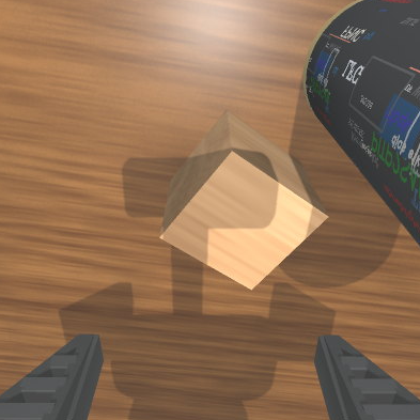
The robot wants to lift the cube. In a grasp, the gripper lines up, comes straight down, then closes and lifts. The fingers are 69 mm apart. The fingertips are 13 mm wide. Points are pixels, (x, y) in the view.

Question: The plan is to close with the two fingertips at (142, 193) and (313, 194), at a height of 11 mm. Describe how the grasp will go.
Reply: It's held firmly, and lifts cleanly.
